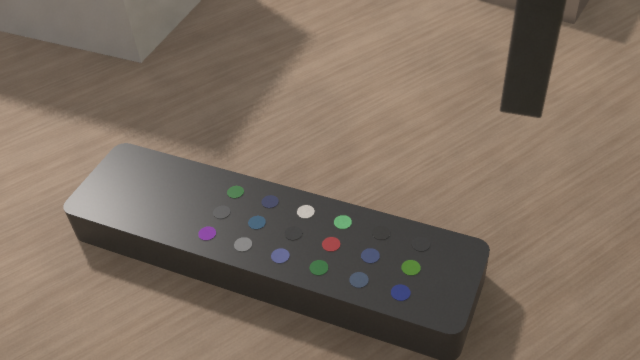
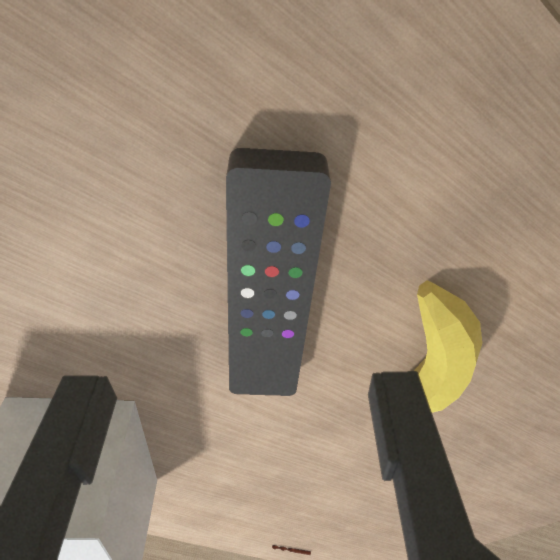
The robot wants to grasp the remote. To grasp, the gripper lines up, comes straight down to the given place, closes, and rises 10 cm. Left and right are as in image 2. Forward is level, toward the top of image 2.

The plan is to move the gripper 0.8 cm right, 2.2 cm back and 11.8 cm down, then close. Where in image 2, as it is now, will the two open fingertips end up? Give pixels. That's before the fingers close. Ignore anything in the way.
[211, 196] and [342, 194]

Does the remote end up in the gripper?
Yes.

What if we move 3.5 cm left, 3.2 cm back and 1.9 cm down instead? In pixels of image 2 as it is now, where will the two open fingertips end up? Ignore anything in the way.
[44, 393] and [236, 390]

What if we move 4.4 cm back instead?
[149, 468] and [349, 465]
